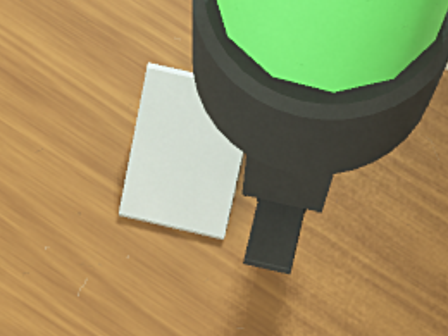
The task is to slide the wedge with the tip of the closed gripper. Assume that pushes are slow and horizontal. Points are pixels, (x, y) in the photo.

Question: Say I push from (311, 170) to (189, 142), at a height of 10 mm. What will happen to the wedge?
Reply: It slides along with almost no turn.
